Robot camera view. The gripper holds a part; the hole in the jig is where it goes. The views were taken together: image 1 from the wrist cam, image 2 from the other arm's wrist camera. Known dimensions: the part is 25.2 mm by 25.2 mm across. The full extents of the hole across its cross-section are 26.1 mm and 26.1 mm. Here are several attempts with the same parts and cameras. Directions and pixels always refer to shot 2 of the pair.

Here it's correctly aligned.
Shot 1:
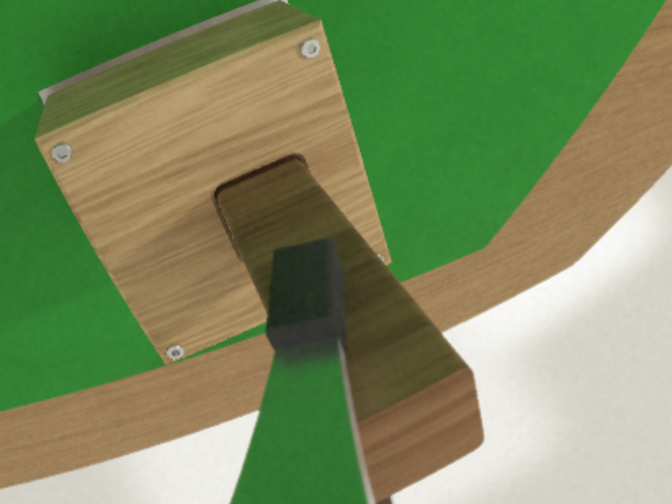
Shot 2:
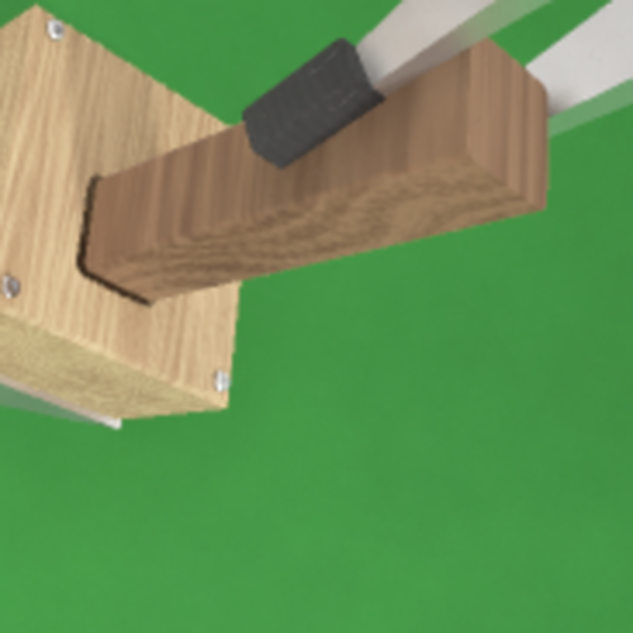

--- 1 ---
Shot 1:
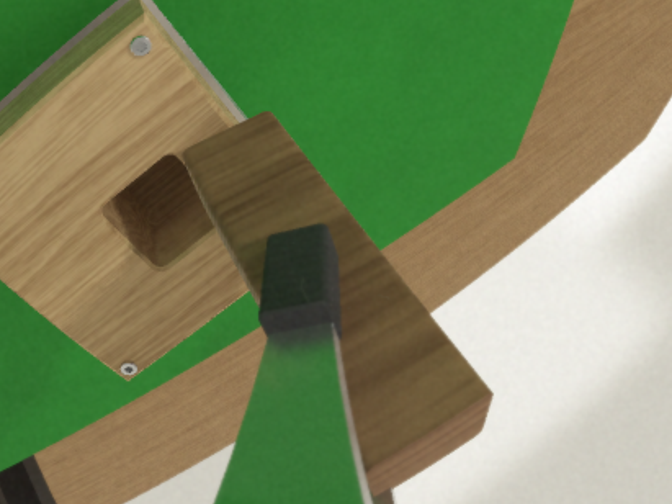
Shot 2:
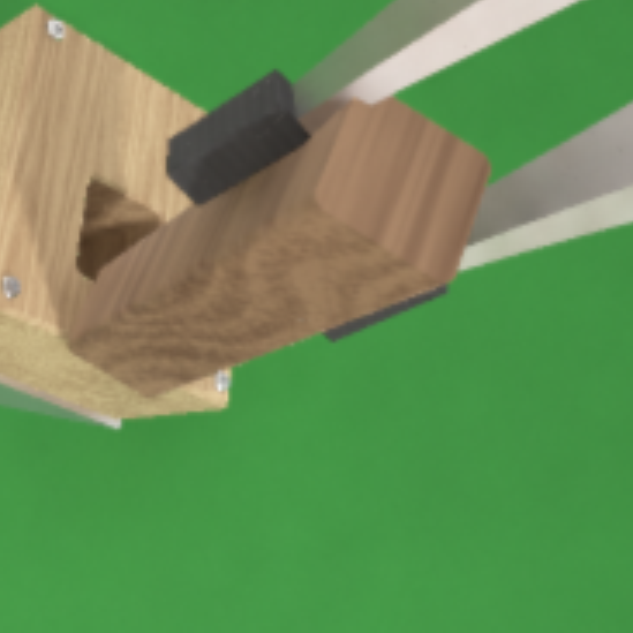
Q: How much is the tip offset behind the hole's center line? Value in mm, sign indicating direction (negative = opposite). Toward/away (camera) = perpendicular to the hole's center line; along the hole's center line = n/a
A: -11.9

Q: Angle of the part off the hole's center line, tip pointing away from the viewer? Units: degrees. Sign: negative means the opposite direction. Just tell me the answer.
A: 16

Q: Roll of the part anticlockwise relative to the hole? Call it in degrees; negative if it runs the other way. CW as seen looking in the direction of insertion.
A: -17
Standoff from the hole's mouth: 5.3 mm

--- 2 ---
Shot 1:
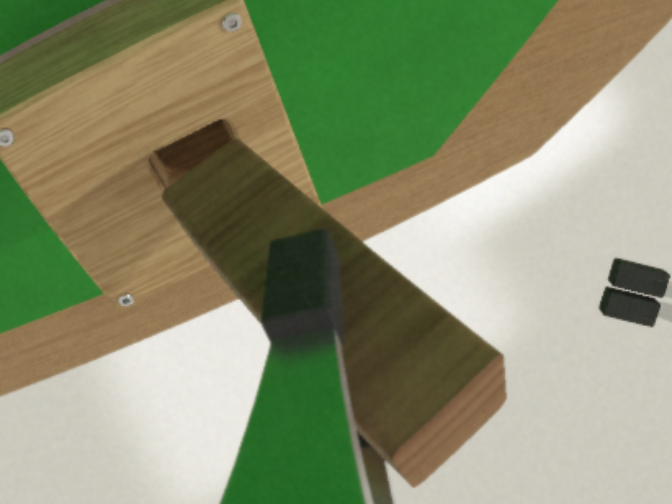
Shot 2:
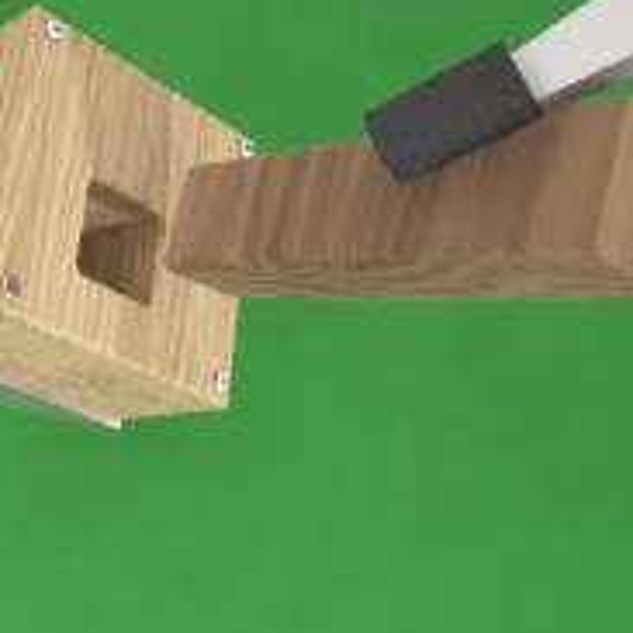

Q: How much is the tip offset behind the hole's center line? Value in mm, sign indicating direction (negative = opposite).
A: 4.8

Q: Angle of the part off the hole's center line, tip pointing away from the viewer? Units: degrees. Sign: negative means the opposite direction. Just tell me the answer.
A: 8

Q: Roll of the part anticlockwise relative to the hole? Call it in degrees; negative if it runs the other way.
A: 3
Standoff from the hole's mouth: 22.4 mm

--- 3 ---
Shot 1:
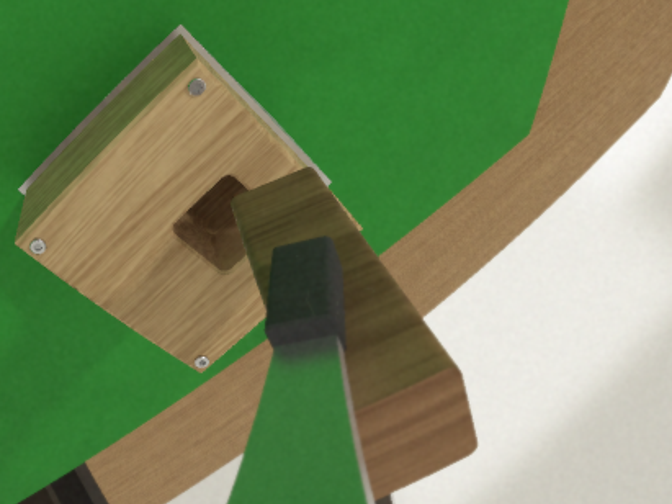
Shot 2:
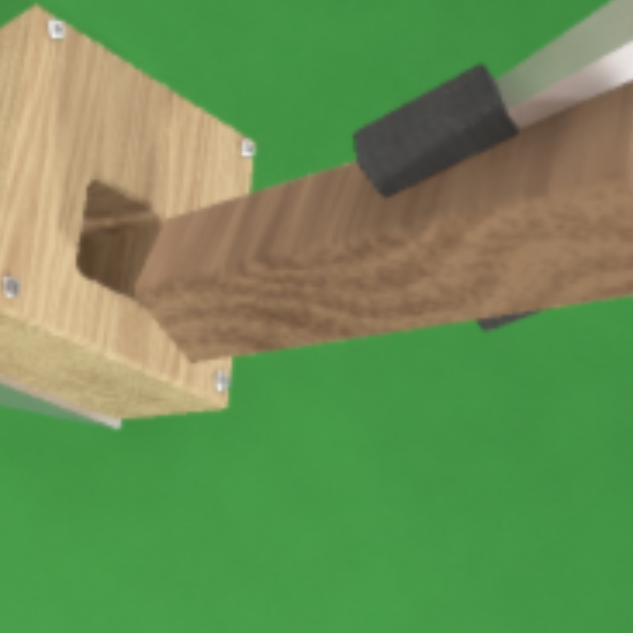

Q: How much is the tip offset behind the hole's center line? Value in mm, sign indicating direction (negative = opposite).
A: -9.0

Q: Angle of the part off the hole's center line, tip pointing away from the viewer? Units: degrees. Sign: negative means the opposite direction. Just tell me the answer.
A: -5

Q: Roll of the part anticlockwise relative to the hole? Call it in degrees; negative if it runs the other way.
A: -22
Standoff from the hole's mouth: 20.4 mm

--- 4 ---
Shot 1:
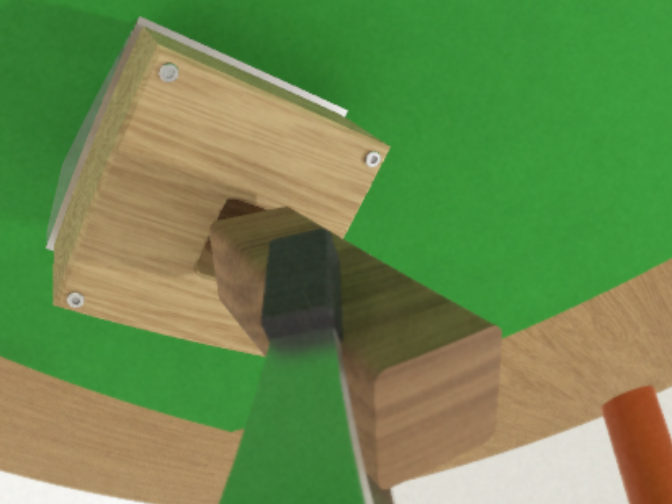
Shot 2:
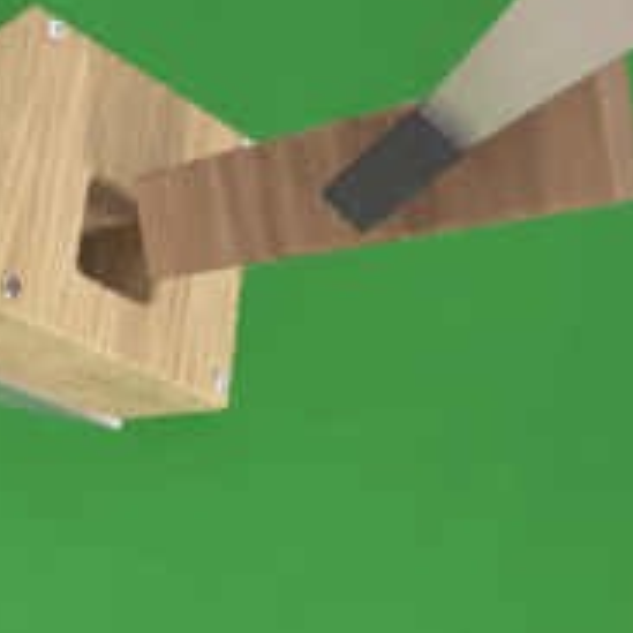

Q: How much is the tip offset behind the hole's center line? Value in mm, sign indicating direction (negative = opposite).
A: 3.9

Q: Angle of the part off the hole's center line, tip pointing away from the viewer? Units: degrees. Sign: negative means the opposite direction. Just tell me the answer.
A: -9

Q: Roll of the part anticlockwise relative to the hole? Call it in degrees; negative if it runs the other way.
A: 29
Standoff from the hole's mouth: 11.6 mm

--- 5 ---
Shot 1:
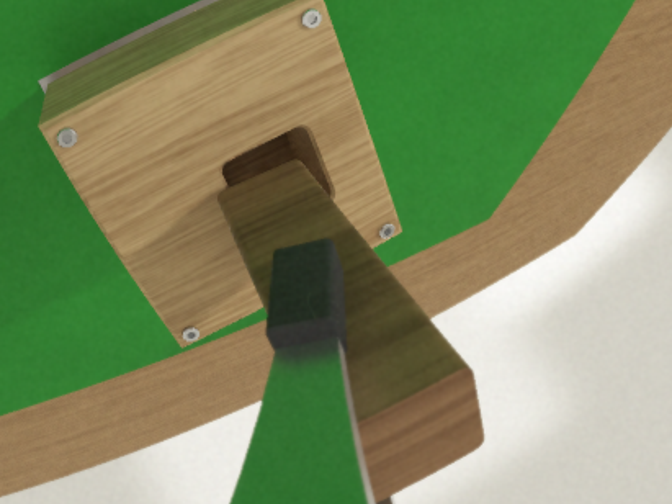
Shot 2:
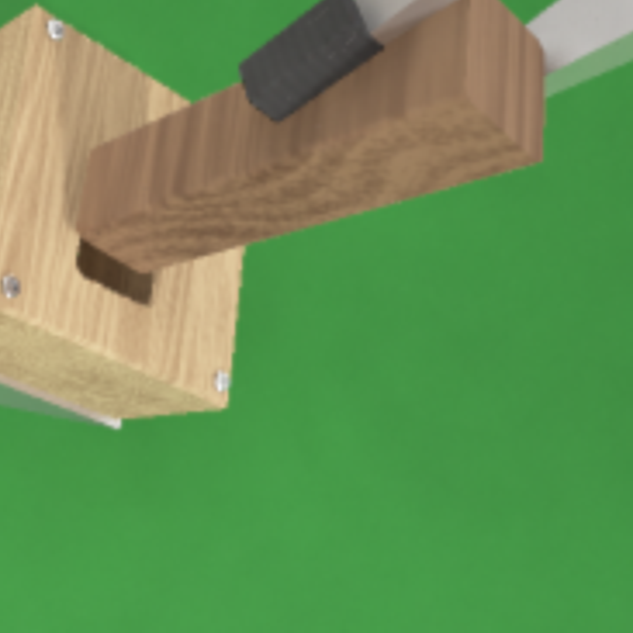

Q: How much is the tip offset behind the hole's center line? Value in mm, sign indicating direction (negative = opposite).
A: -1.2

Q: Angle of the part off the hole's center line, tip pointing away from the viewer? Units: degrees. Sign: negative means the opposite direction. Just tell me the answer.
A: -2

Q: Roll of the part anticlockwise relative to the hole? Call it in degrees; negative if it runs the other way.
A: -3
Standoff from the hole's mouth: 3.0 mm
